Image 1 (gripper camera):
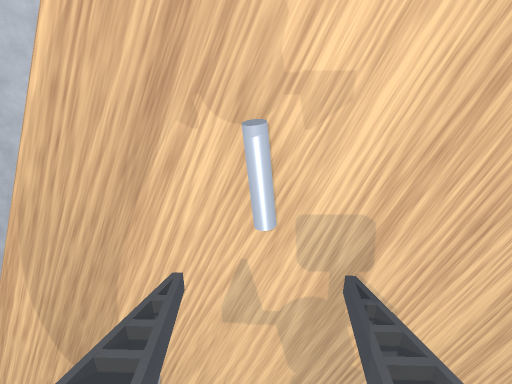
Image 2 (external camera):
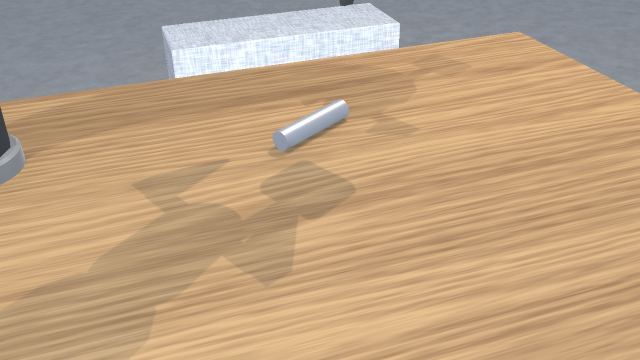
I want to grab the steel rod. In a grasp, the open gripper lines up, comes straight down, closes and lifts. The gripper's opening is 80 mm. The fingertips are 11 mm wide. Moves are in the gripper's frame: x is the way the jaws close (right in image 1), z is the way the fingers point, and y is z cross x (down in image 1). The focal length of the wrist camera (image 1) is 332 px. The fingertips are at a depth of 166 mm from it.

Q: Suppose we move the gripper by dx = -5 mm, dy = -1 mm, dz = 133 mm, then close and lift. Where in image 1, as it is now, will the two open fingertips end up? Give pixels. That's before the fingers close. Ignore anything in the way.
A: (212, 174) and (305, 175)

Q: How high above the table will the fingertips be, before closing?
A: 8 mm

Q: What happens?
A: It's held firmly, and lifts cleanly.

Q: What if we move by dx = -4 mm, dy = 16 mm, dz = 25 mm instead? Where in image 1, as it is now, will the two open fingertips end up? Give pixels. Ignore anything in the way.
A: (189, 272) and (325, 274)

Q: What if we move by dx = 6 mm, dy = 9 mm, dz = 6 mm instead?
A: (198, 286) and (349, 289)
